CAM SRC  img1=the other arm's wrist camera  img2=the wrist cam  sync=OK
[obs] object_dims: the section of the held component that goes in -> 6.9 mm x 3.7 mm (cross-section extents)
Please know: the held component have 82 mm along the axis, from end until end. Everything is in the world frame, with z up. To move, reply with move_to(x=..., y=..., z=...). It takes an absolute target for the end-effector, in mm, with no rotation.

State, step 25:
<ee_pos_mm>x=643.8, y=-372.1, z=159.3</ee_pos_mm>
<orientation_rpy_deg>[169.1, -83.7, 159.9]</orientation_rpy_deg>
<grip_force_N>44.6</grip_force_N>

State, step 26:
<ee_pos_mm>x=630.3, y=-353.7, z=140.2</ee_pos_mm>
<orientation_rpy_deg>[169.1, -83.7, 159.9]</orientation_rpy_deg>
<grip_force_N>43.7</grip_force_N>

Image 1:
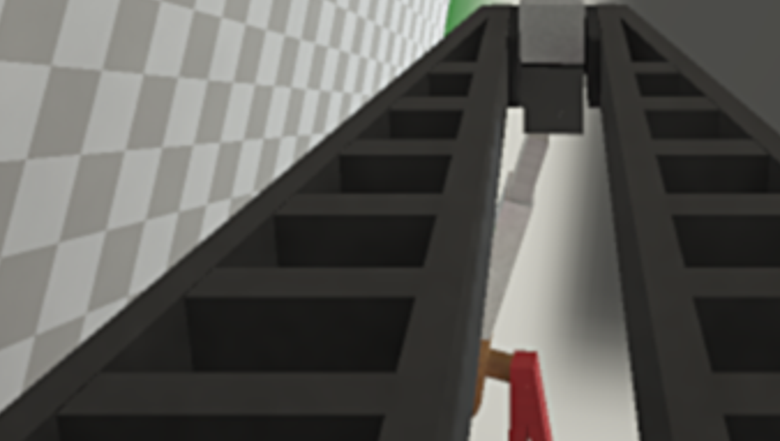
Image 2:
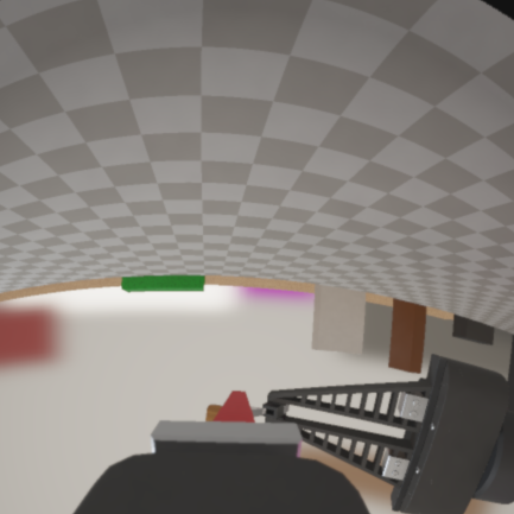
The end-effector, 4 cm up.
move_to(x=630.3, y=-353.7, z=180.2)
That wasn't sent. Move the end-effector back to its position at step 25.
move_to(x=643.8, y=-372.1, z=159.3)
